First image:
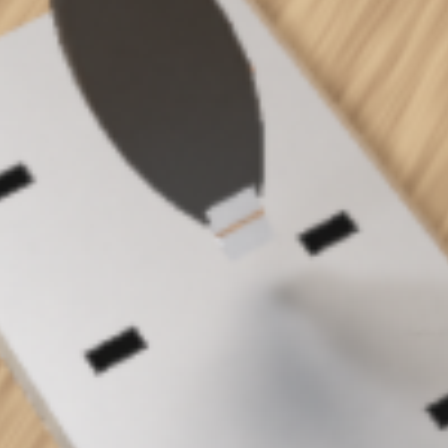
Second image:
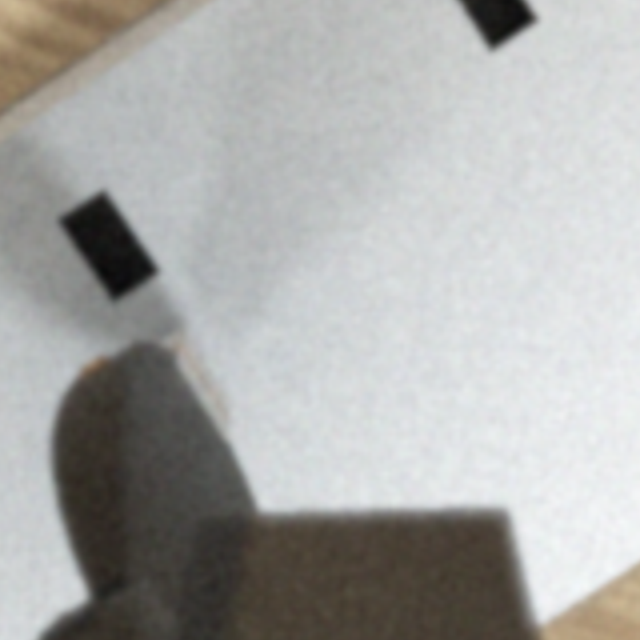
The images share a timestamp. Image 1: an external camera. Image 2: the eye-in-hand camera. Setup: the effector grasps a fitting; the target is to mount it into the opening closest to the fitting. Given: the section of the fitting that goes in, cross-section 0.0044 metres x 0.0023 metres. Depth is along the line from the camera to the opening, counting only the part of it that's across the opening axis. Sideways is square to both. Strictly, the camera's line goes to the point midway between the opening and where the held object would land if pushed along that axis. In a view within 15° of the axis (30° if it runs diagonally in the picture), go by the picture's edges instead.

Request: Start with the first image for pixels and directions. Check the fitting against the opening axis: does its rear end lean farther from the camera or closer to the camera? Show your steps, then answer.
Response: Leading end at [249, 242]
20 mm back along its center line: [168, 82]
If it were straight, that would be at [190, 90]
The difference has a component of 15.7 px farther from the camera
At about 9.5 px/mm, that's 15.7 / 9.5 = 1.7 mm
Its rear end leans asin(1.7 / 20) = 5° that way, so its leading end points closer to the camera
Answer: farther
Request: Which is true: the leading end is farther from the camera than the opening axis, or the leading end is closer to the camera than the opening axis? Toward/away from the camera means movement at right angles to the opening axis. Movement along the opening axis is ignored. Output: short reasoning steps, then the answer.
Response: Leading end at [249, 242], opening at [328, 233]
Gap along the axis ≈ 4.3 mm
Pushed straight in, it lands at [260, 271]
Its miss has a component of 14.9 px closer to the camera
Scale that way ≈ 8.99 px/mm
Offset = 14.9 / 8.99 = 1.7 mm
Answer: closer
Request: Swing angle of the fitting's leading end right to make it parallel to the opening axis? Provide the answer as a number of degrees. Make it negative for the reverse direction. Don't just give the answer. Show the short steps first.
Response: Leading end at [249, 242]
20 mm back along its center line: [168, 82]
If it were straight, that would be at [190, 90]
The difference has a component of 18.5 px left
At about 12.94 px/mm, that's 18.5 / 12.94 = 1.4 mm
Its rear end leans asin(1.4 / 20) = 4° that way, so its leading end points right
Answer: -4
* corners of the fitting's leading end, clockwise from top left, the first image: [220, 247], [265, 222], [277, 238], [231, 263]
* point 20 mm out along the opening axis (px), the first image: [278, 85]
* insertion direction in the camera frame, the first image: [0.03, 0.53, 0.85]
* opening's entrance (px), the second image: [109, 246]
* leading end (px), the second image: [189, 375]
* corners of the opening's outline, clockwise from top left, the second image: [55, 220], [104, 187], [162, 272], [113, 304]
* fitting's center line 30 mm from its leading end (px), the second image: [154, 574]
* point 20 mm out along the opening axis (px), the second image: [101, 313]
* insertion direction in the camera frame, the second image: [-0.09, -0.28, 0.96]
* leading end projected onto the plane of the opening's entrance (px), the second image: [188, 359]
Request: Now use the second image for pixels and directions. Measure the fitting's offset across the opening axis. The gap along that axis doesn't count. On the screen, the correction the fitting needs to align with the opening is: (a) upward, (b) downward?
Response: (a) upward
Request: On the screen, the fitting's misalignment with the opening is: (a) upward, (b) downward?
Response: (b) downward
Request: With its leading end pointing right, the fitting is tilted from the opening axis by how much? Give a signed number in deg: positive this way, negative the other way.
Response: +3
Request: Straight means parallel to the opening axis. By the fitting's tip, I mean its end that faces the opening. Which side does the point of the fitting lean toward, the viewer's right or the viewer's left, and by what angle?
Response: The viewer's right, 3°
